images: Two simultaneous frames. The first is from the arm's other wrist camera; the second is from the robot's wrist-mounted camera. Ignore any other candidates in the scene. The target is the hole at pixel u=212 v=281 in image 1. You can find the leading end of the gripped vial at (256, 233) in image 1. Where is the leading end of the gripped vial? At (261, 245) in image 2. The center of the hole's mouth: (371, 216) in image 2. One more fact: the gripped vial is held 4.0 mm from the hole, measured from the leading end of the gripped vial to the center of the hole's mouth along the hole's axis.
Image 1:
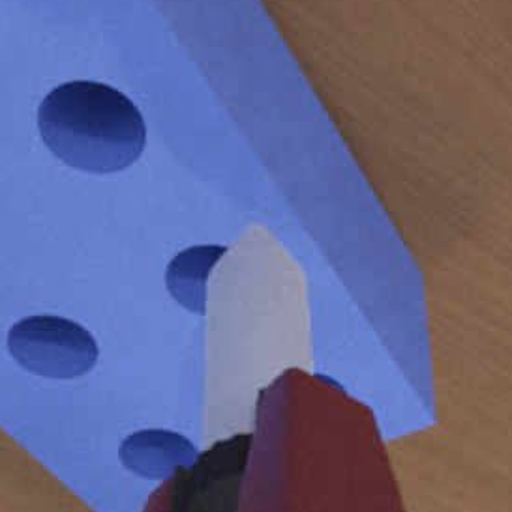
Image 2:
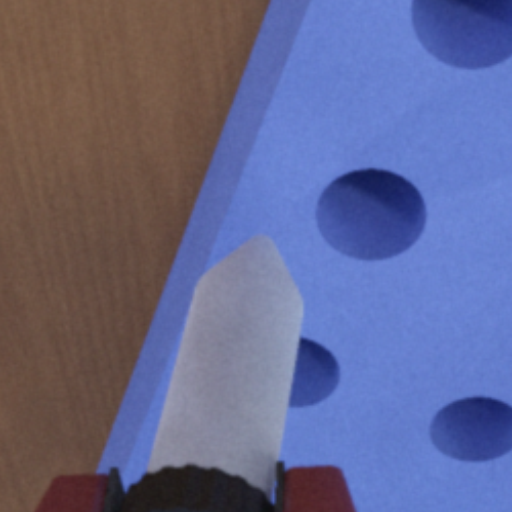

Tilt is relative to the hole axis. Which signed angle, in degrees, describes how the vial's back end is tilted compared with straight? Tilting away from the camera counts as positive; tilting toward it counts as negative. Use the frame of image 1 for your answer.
-2°

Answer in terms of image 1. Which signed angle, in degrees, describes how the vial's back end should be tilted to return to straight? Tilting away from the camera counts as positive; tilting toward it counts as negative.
+2°

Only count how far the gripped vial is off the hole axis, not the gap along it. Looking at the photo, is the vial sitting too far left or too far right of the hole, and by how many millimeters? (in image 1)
Too far right, 6.6 mm

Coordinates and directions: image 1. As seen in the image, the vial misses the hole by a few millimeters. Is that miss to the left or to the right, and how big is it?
To the right, 6.6 mm

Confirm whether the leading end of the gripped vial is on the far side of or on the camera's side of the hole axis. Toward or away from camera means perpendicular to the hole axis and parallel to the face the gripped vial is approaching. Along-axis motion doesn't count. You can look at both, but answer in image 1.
camera's side

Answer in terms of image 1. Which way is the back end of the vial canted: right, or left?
It's canted right.

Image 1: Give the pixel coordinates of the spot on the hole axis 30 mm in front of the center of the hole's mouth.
(200, 408)

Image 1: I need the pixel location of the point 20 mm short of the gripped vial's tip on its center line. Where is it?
(258, 313)

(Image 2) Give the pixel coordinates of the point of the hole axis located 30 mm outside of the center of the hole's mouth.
(366, 356)

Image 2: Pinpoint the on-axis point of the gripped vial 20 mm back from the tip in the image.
(242, 334)

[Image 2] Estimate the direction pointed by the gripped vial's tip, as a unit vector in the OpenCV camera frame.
[0.09, -0.74, 0.67]

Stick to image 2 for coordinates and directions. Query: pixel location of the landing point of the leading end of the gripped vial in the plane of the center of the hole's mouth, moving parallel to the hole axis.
(263, 228)

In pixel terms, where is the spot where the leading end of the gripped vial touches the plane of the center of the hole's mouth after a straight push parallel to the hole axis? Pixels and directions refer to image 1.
(257, 217)
